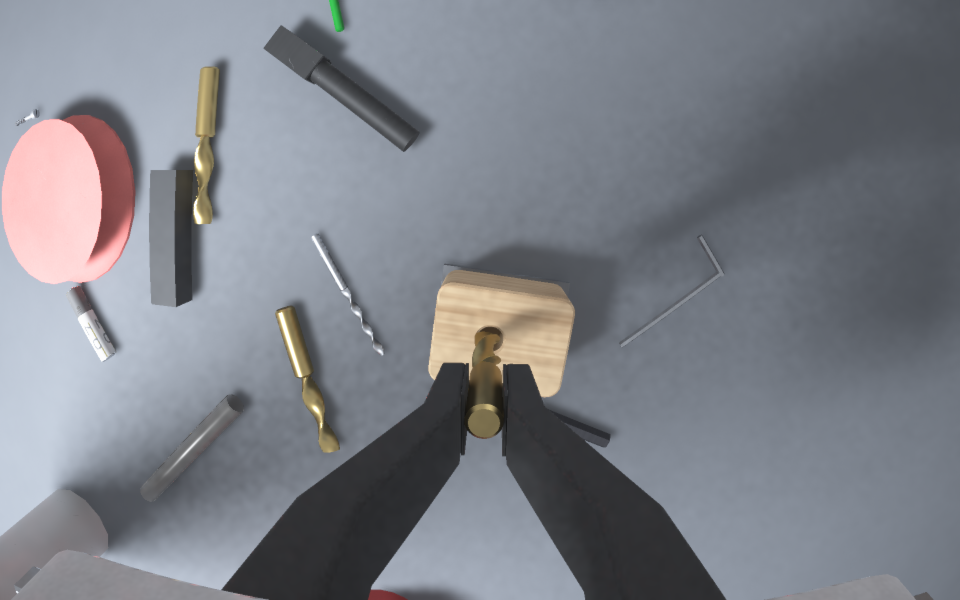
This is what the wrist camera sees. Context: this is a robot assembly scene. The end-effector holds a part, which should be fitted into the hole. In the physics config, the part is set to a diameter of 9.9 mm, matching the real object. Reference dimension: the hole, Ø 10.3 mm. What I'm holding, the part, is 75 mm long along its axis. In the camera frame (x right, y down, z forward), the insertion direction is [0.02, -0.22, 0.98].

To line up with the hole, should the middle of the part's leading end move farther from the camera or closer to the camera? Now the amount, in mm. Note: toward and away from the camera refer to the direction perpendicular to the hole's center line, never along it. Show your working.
Leading end at [487, 337], hole at [490, 339]
Gap along the axis ≈ 1.3 mm
Pushed straight in, it lands at [487, 336]
Its miss has a component of 3.2 px closer to the camera
Scale that way ≈ 2.48 px/mm
Offset = 3.2 / 2.48 = 1.3 mm
Answer: Farther, 1.3 mm
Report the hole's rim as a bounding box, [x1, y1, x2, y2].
[476, 327, 503, 352]
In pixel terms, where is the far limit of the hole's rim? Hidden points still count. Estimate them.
[489, 352]
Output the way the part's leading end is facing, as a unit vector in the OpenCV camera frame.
[0.02, -0.22, 0.98]
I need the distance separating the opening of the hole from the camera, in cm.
20.3 cm
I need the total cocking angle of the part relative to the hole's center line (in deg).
0 deg
